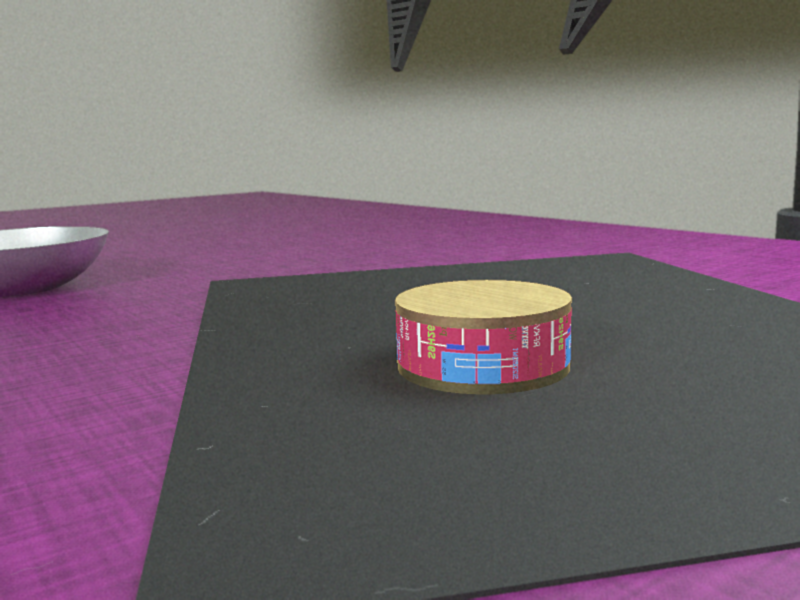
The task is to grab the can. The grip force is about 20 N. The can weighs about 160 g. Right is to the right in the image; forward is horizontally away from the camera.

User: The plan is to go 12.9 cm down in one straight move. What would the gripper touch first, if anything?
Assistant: Nothing
